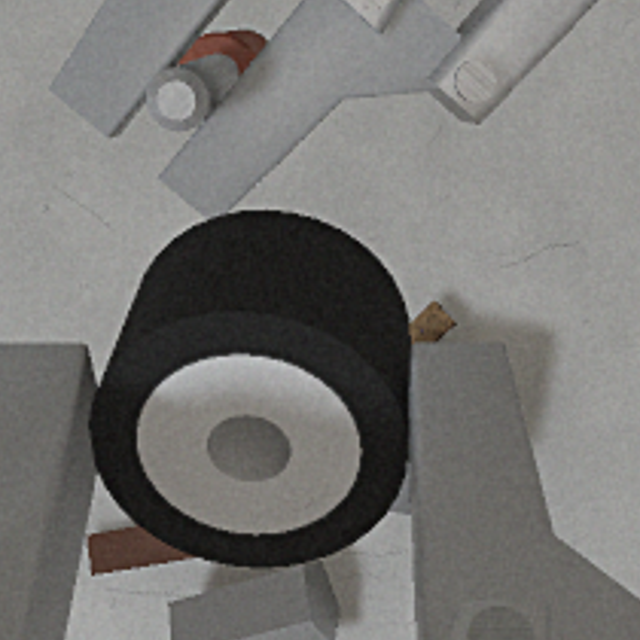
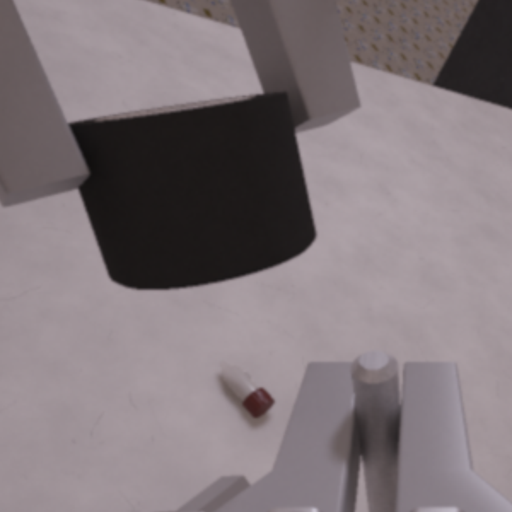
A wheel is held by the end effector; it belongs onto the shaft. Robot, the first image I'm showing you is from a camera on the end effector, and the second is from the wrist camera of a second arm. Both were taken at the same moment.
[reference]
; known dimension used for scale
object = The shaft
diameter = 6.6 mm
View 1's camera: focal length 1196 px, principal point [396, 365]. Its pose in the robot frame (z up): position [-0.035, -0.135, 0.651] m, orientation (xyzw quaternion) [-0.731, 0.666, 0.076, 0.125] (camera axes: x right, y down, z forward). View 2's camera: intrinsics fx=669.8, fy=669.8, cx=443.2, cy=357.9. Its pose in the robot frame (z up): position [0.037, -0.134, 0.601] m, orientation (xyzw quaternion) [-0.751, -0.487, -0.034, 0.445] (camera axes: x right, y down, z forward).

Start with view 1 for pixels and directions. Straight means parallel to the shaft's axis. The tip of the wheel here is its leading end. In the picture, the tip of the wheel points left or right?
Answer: right
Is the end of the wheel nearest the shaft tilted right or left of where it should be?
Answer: right
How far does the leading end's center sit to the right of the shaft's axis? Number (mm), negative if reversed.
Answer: +9.5
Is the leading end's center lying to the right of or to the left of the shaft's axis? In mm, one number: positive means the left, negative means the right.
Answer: -9.5
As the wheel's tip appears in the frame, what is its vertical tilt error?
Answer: Tip tilted up
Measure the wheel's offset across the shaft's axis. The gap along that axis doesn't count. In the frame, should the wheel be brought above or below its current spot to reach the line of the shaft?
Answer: Above
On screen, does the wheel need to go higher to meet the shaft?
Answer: Yes
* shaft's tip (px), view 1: [176, 100]
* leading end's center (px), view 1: [272, 331]
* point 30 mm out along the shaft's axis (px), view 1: [138, 123]
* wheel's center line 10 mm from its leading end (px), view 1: [261, 386]
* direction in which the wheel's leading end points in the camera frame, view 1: [0.02, -0.55, 0.84]
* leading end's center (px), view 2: [218, 257]
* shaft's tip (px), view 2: [373, 359]
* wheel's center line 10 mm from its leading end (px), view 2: [198, 185]
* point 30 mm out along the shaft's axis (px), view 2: [354, 151]
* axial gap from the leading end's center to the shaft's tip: 9.7 mm
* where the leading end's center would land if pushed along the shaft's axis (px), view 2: [232, 312]
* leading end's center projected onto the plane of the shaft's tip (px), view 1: [274, 309]
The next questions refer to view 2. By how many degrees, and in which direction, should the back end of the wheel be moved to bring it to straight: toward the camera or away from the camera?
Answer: 18°, toward the camera
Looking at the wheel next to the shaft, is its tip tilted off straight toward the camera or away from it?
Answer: Its tip is tilted off toward the camera.
